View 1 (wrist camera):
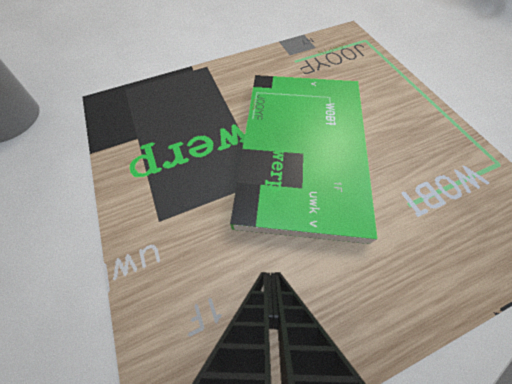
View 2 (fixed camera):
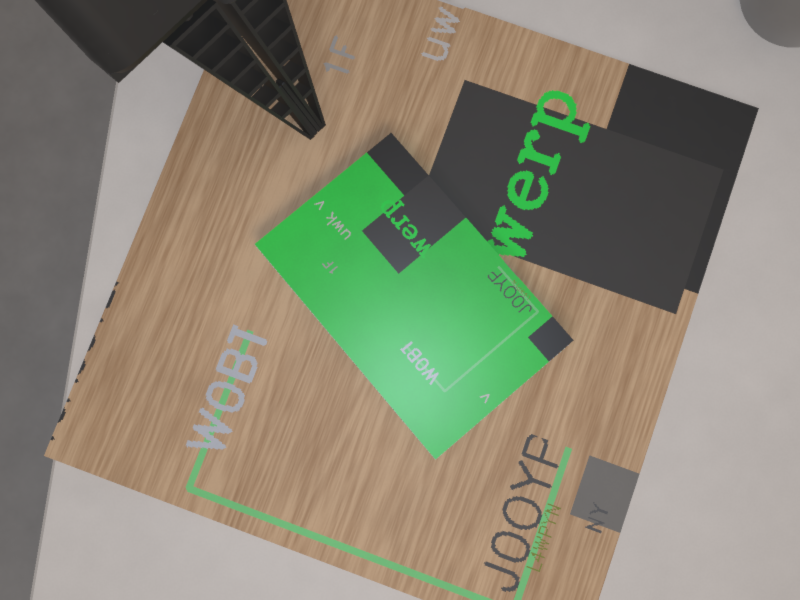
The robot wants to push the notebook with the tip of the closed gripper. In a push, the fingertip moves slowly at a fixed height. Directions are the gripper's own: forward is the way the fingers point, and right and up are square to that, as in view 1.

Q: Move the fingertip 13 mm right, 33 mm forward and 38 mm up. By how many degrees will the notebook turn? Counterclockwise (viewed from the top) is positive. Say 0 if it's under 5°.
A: 0

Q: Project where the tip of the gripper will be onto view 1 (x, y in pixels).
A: (288, 200)

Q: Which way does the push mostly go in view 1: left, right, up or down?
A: up

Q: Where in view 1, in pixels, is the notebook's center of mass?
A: (303, 146)

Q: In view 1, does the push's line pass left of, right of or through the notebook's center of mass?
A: Through it
